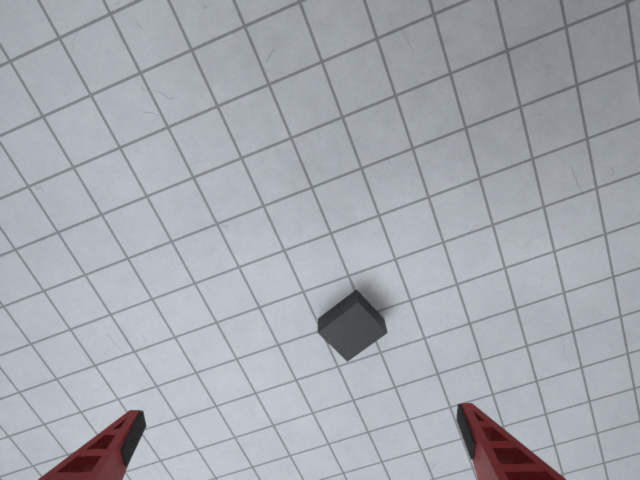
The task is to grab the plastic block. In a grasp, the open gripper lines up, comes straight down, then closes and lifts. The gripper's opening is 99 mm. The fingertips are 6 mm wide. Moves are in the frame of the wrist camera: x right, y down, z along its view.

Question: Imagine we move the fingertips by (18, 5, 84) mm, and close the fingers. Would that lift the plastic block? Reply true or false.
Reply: false

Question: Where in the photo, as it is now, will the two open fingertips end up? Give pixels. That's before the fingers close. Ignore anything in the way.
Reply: (244, 364) and (444, 359)

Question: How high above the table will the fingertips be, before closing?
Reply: 7 mm
